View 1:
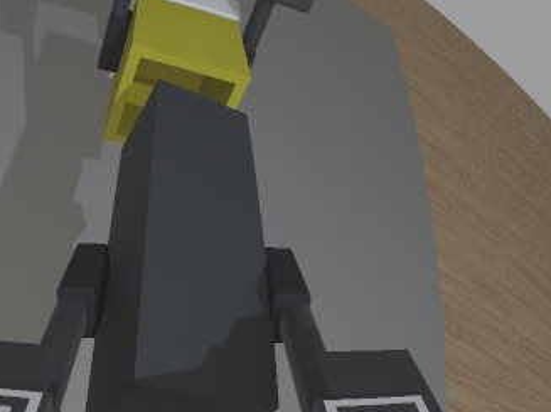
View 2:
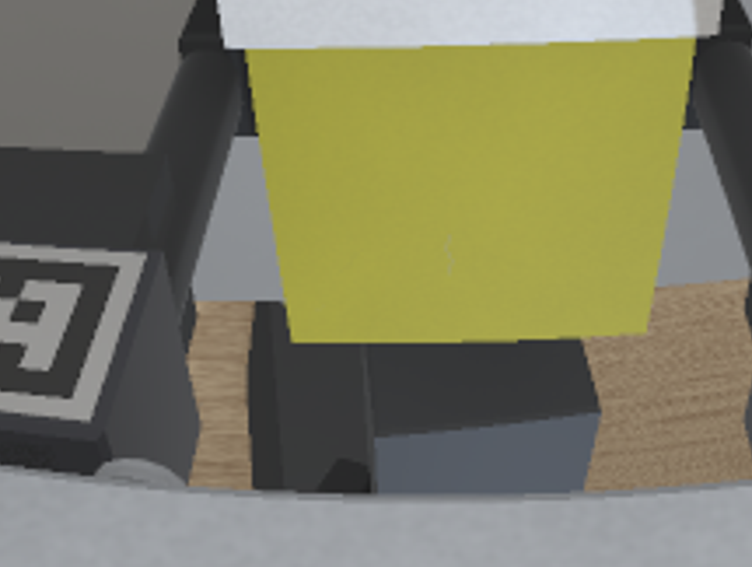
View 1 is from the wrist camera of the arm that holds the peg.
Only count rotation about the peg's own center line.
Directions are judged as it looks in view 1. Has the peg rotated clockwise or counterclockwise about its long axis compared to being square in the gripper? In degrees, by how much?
clockwise, 25°
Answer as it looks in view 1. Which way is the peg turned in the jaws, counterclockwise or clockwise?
clockwise
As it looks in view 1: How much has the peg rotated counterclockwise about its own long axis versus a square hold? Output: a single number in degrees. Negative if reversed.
-25
